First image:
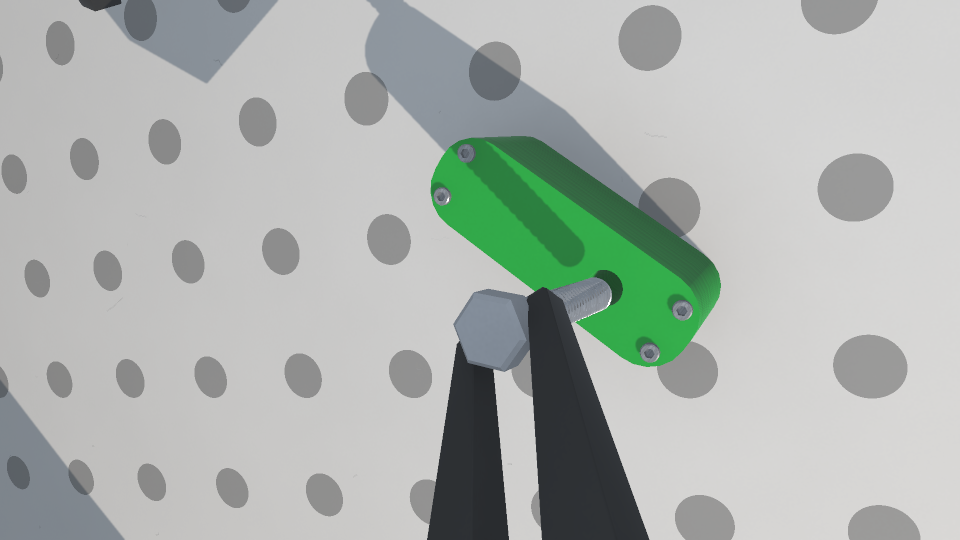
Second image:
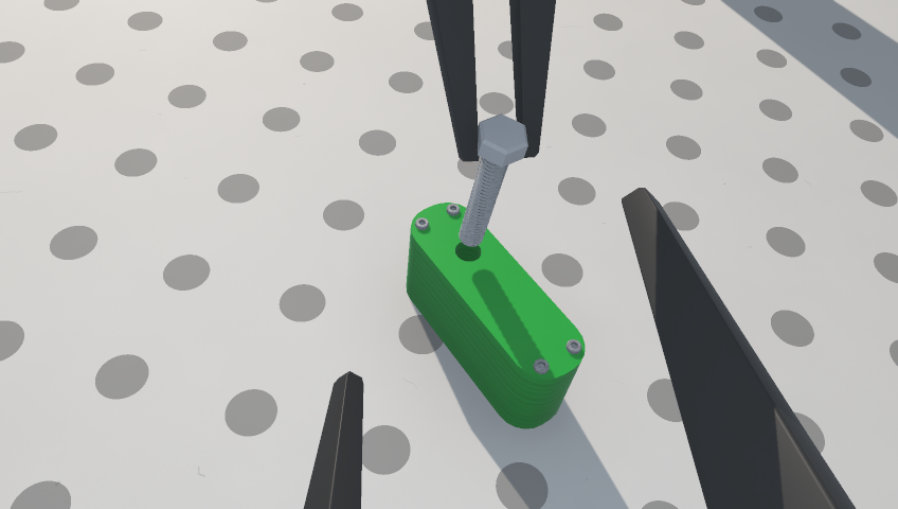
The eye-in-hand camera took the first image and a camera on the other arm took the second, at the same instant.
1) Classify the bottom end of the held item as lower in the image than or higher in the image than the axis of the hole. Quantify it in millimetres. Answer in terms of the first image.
lower, 0.1 mm
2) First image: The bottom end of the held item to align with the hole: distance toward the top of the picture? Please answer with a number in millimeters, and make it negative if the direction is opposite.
0.1
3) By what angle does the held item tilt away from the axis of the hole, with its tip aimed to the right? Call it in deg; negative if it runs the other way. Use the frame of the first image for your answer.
5.4
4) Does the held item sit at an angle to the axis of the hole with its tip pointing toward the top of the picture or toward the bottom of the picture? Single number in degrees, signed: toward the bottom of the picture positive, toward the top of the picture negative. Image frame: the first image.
3.6
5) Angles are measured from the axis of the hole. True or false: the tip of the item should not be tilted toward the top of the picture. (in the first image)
False
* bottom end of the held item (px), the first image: (596, 294)
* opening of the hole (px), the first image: (604, 288)
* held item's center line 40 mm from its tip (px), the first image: (512, 323)
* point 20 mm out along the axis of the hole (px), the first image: (577, 306)
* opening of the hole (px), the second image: (468, 251)
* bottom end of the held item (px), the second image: (470, 237)
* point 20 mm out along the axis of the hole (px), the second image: (475, 210)
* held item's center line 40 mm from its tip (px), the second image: (497, 154)
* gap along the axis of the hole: 7.0 mm
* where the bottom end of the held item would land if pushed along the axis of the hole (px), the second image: (468, 250)
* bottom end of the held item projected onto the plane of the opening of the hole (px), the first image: (604, 288)
